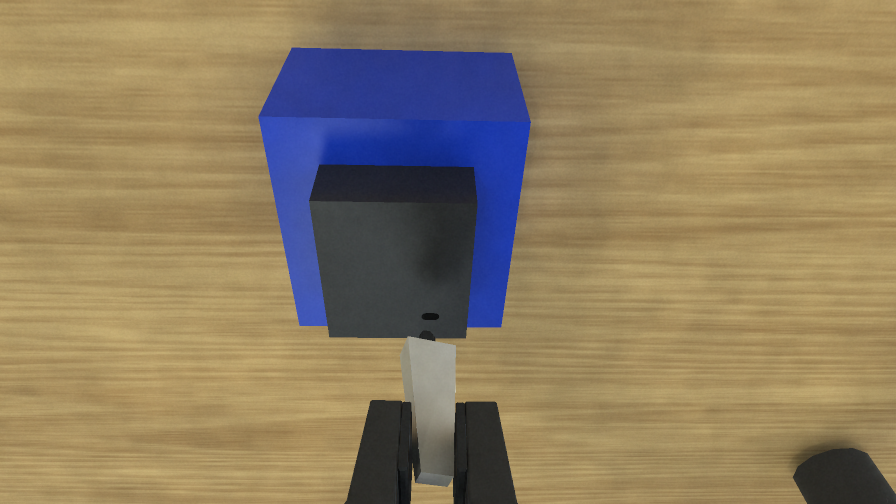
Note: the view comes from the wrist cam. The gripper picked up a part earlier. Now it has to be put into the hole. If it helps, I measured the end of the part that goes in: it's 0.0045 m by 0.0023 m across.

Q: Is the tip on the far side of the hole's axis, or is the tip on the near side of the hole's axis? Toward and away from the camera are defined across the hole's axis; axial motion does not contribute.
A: near side
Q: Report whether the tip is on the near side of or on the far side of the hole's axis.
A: near side
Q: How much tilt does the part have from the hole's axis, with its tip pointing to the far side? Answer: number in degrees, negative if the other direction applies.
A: 3
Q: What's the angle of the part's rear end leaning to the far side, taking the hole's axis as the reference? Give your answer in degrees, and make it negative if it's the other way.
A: -3
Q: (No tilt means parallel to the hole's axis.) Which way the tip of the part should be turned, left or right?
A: It should be turned to the right.
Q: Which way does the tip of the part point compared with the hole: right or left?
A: Left
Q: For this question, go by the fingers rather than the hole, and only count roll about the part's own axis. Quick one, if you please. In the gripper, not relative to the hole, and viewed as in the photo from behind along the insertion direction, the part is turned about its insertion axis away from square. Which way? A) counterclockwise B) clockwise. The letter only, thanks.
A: B
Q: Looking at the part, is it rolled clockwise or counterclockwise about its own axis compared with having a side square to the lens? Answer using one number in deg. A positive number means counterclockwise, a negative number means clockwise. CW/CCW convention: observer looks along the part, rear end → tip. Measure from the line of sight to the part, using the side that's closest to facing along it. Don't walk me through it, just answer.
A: -20
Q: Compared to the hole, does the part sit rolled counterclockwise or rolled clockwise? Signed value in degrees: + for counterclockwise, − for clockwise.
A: -17
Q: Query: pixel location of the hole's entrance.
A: (430, 316)
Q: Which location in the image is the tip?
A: (426, 332)
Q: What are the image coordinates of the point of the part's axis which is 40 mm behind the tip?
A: (433, 467)
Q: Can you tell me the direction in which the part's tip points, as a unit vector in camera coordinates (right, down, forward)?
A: [-0.06, -0.61, 0.79]
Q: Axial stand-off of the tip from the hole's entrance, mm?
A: 10 mm
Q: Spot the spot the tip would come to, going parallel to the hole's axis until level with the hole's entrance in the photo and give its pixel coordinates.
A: (426, 305)
